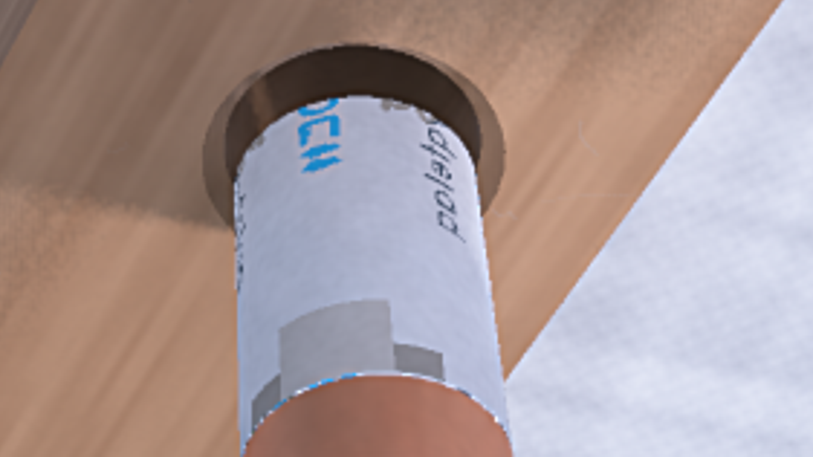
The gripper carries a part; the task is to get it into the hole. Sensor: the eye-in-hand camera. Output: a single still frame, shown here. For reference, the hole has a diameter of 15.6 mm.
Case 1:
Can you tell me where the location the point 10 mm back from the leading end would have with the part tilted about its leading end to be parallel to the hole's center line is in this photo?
(363, 307)
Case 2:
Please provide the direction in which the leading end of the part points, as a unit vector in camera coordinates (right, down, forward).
[-0.01, -0.51, 0.86]
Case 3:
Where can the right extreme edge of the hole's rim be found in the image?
(483, 153)
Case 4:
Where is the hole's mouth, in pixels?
(353, 161)
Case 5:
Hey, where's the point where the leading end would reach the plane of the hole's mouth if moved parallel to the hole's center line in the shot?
(353, 162)
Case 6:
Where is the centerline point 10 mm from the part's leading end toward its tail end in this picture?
(364, 307)
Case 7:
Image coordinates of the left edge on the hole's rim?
(224, 169)
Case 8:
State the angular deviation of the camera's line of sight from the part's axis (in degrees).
41.8
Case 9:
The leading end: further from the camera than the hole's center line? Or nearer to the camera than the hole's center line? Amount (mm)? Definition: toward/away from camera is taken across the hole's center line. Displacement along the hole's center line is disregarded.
0 mm
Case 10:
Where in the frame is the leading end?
(355, 186)
